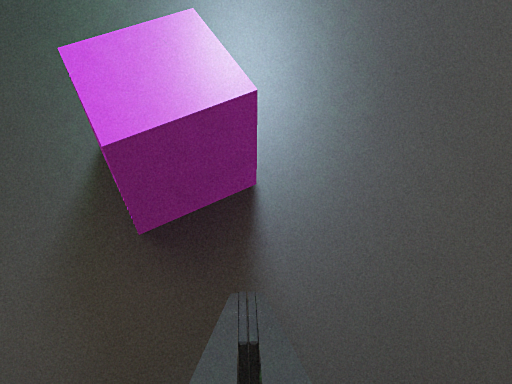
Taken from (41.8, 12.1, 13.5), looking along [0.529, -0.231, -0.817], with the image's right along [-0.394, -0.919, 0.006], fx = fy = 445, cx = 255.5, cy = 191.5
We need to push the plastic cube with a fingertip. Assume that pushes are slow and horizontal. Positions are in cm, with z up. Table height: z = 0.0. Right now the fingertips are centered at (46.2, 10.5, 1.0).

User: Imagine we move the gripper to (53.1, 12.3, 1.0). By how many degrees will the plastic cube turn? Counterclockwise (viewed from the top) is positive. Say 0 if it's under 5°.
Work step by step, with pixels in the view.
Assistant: The push goes from (247, 310) to (127, 160).
In the view, it goes mostly up.
The center of mass is at (165, 121). Projected to the push's height, it's at (171, 147).
The push's line passes left of the center of mass.
Pushing up, left of the center of mass, turns it clockwise.
Answer: -39
